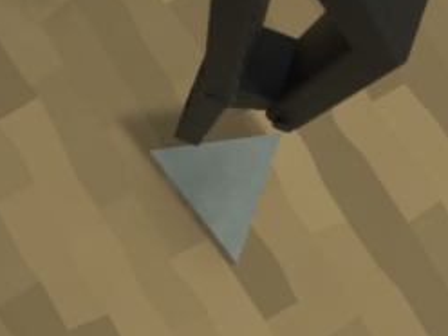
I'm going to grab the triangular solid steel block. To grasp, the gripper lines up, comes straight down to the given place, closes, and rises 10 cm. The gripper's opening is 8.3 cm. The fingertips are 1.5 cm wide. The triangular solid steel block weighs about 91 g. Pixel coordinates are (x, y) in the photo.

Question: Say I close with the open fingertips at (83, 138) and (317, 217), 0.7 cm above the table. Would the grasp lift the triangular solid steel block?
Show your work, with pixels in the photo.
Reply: Way in: clear.
The fingers overlap it by 0.6 cm from their tips.
Width at the pads: 3.8 cm
Once gripped, the pads press on it head-on.
Weight: about 91 g
Center of mass: (219, 185), 0.5 cm horizontally from the middle of where it's gripped
The pads can hold that.
Answer: Yes
